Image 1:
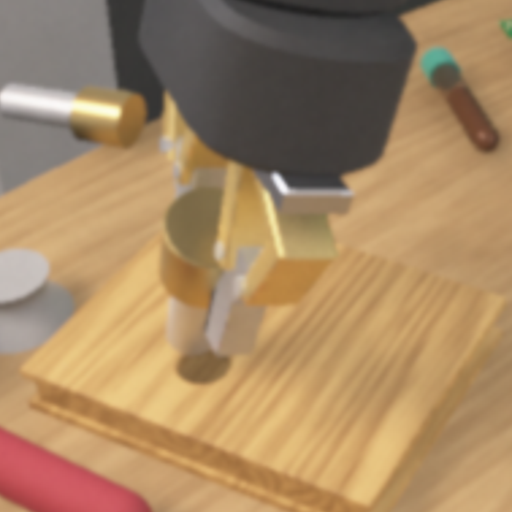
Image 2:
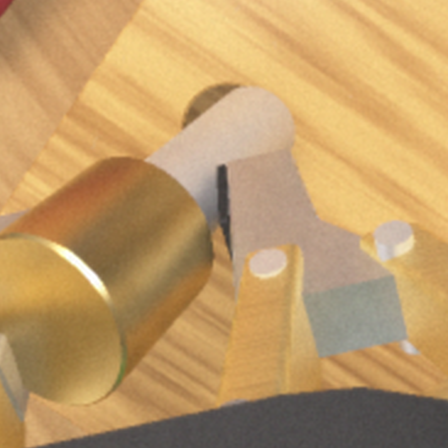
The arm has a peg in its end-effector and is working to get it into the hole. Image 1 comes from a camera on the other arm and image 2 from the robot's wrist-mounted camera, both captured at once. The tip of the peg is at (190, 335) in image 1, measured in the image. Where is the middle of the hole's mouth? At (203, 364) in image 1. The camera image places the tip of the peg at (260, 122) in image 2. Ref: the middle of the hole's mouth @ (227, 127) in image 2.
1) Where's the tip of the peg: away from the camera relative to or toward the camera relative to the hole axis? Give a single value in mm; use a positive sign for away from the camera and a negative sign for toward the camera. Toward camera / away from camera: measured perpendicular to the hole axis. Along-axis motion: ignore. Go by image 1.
+6

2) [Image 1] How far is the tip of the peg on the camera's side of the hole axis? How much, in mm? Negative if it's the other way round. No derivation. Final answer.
-6

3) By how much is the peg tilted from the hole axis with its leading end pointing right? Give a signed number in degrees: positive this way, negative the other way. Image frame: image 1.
-7

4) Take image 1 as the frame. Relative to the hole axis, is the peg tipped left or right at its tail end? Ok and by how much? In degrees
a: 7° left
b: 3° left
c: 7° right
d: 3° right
c

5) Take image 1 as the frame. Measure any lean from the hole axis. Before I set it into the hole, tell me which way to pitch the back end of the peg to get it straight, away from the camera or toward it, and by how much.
Away from the camera by 25°

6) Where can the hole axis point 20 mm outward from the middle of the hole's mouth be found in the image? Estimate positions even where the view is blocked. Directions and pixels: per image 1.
(197, 314)

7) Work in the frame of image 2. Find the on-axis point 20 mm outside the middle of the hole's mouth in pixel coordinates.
(224, 159)

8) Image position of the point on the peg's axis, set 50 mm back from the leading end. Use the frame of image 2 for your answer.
(109, 260)

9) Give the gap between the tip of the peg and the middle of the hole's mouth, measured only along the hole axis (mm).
7 mm

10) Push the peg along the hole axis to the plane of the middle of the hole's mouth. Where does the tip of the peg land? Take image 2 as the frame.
(260, 112)

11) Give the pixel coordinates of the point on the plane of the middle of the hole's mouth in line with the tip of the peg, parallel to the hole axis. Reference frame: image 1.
(192, 352)

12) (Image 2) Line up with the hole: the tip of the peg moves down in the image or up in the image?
Down
